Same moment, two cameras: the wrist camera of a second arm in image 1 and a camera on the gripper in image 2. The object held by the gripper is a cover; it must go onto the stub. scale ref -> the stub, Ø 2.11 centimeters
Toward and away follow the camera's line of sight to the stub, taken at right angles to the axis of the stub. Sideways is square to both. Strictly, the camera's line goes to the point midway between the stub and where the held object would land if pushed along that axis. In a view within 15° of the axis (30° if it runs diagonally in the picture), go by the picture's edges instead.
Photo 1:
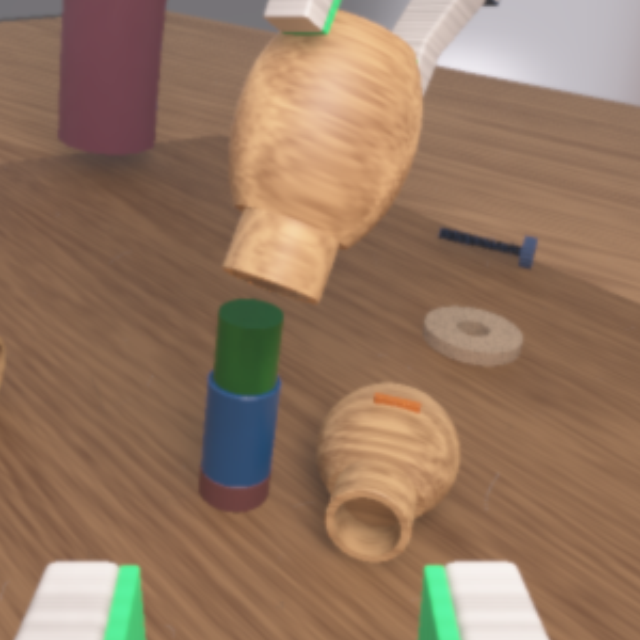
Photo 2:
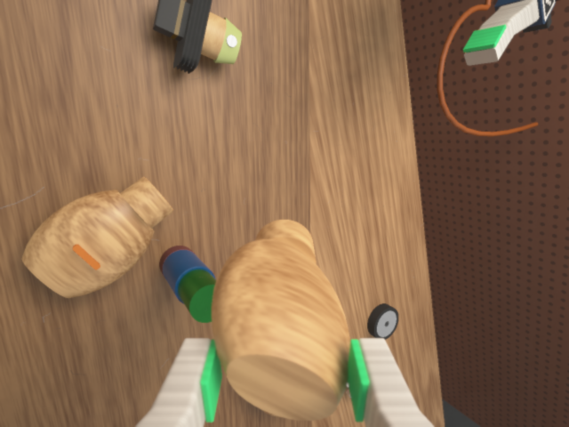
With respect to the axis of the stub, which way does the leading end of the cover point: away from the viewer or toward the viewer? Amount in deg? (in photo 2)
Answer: away, 13 deg

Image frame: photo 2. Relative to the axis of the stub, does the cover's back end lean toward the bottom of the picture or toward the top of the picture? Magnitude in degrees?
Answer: down, 30 deg
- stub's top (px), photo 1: [251, 313]
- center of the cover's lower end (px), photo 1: [270, 286]
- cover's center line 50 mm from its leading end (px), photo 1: [333, 111]
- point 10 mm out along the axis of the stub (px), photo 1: [254, 284]
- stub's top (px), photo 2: [209, 303]
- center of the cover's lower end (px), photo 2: [283, 245]
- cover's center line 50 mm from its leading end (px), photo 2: [283, 323]
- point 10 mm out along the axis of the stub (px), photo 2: [216, 312]
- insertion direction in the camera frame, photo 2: [-0.52, -0.19, 0.83]
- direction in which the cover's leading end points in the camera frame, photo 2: [0.00, -0.41, 0.91]
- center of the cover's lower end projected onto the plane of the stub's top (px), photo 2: [254, 229]
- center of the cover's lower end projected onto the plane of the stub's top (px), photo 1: [259, 388]

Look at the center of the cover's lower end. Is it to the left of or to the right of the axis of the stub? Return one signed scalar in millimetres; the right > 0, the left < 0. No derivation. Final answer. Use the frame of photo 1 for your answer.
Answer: 4.5
